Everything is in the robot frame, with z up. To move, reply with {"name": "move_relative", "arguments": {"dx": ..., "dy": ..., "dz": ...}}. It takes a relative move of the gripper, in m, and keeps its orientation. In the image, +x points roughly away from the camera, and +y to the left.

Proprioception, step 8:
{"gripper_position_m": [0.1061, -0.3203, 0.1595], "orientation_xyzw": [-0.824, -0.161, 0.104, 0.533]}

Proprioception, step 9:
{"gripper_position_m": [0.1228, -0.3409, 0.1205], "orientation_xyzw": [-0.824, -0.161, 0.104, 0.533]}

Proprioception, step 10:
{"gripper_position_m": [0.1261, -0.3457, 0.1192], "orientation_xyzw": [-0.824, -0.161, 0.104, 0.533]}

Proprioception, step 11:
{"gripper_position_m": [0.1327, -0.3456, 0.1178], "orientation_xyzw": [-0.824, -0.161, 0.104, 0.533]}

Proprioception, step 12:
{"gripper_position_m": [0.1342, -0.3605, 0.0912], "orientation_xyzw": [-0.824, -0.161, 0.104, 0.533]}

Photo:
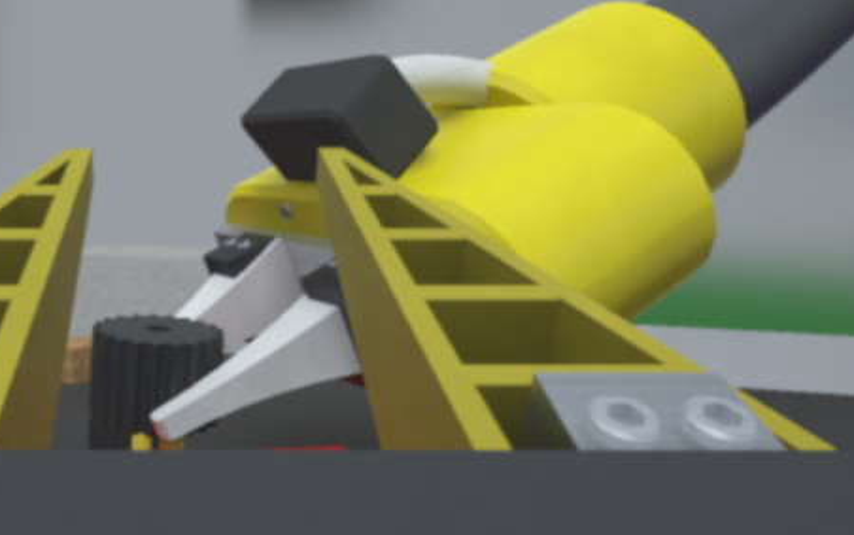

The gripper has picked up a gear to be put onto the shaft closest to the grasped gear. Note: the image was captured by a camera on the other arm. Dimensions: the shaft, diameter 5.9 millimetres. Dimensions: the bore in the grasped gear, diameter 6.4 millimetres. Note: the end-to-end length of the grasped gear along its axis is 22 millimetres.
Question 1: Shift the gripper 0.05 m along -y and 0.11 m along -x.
{"name": "move_relative", "arguments": {"dx": -0.1100, "dy": -0.0500, "dz": 0.0000}}
